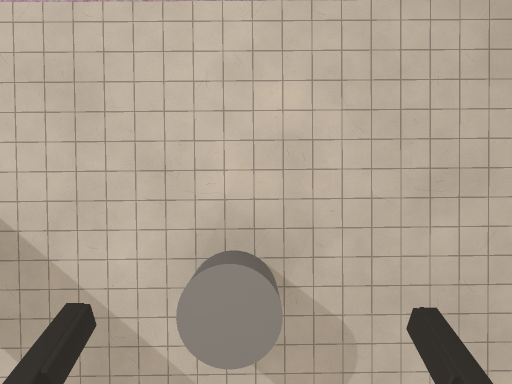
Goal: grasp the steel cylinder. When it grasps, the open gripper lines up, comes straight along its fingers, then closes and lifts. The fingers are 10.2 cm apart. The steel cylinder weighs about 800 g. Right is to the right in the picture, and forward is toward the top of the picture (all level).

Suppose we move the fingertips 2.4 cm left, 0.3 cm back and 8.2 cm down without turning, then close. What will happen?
It slips out as the fingers close.
